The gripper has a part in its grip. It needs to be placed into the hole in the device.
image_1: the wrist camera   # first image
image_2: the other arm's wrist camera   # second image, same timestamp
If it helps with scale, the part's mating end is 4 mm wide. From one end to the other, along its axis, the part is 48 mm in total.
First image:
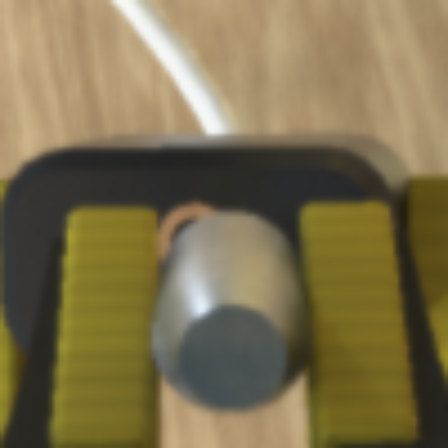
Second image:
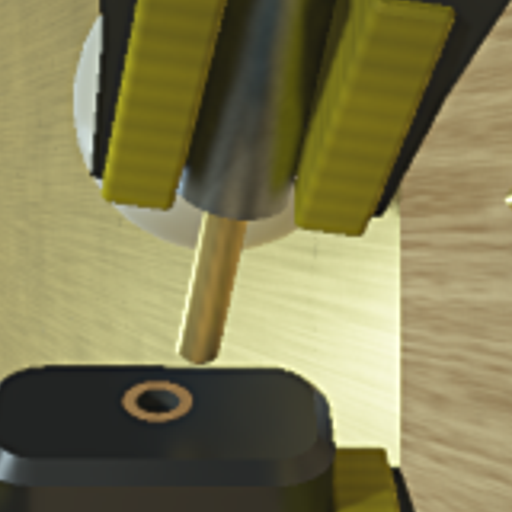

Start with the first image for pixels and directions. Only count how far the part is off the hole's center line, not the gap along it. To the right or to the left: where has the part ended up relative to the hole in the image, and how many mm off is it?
To the right, 4 mm
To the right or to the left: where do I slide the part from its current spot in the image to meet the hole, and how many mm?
To the left, 4 mm
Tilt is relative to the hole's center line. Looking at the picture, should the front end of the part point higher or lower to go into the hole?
lower
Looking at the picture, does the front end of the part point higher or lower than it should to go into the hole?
higher
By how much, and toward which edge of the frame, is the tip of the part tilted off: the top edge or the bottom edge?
3° toward the top edge
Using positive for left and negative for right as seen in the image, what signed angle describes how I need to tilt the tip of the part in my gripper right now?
-9°
